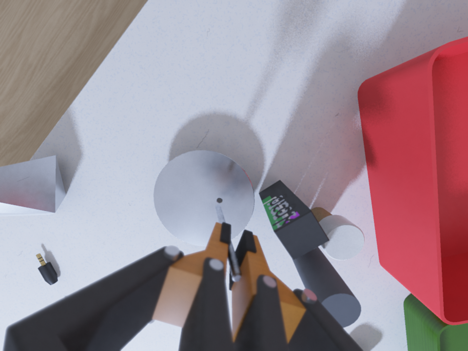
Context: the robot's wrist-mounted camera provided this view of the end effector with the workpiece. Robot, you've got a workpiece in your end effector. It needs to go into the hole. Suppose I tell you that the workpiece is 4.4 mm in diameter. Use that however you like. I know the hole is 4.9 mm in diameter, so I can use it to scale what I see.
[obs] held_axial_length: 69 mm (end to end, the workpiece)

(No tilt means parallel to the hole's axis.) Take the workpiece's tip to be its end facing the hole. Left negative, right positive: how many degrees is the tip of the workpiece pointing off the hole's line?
-13°
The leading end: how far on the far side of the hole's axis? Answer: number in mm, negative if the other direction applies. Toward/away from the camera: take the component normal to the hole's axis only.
-1.0
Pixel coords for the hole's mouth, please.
(219, 200)
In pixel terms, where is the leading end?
(217, 206)
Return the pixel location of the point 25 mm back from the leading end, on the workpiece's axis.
(222, 223)
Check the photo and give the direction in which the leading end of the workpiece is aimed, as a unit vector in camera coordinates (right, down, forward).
[-0.21, -0.27, 0.94]
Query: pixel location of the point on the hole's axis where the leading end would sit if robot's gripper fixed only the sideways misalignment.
(217, 207)
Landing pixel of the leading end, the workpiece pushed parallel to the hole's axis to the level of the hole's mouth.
(219, 199)
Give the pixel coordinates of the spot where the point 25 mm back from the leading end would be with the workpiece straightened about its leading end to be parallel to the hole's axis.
(213, 221)
